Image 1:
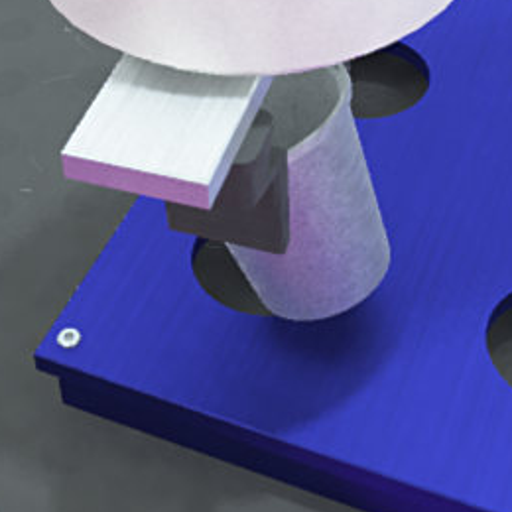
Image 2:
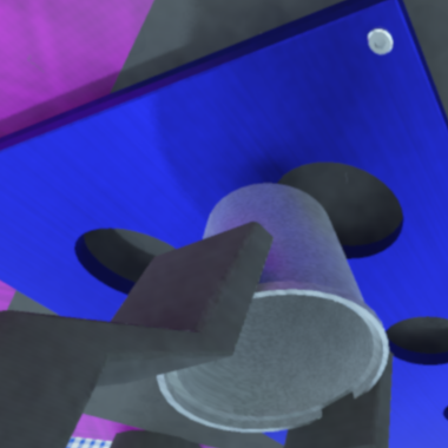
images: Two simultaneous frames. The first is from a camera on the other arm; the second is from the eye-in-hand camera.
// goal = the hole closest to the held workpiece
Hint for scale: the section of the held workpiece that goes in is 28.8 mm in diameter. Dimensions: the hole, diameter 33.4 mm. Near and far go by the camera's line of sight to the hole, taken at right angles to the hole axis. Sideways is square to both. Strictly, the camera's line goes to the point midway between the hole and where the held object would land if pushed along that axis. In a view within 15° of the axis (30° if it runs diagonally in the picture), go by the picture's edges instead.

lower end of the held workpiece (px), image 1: (323, 268)
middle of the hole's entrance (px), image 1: (267, 255)
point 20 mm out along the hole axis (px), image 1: (264, 188)
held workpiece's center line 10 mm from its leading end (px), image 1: (307, 232)
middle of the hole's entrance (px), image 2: (338, 215)
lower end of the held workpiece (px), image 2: (272, 234)
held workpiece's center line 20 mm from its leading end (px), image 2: (276, 288)
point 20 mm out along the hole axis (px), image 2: (325, 275)
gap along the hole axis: 6.9 mm
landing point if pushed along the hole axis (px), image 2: (278, 215)
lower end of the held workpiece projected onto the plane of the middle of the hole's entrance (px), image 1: (323, 290)
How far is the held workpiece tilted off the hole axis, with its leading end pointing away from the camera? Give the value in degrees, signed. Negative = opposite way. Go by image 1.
-7
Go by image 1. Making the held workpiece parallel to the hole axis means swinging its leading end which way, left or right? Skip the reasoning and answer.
left
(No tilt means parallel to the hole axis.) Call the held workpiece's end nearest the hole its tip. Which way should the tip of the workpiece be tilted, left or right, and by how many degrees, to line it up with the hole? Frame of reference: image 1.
Left, 19 degrees
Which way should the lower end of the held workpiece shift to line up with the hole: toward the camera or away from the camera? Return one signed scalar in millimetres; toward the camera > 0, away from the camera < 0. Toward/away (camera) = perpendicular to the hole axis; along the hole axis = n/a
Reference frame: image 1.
-10.1
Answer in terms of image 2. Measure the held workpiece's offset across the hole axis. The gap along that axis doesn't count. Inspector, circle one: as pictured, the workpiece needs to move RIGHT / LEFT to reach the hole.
Right
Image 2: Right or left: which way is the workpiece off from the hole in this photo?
It's off to the left.
